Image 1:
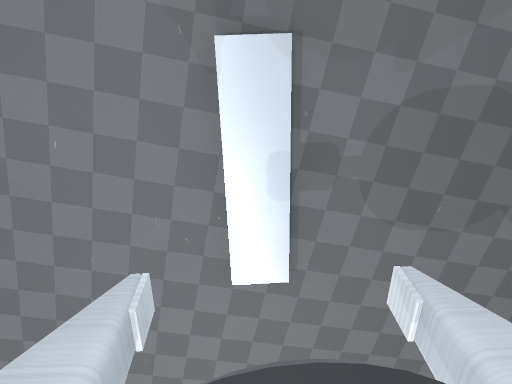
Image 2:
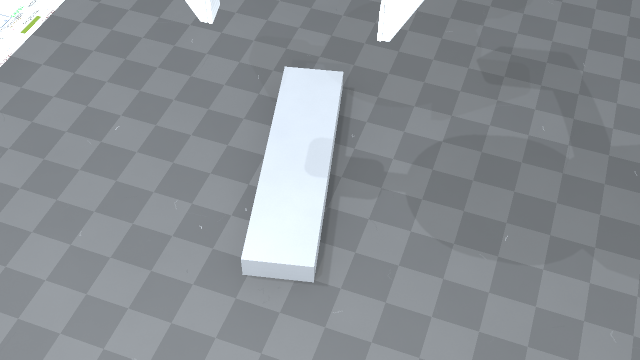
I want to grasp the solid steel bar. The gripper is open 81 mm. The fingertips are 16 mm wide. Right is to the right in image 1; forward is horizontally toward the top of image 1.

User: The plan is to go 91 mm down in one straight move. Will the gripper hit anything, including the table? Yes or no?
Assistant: No
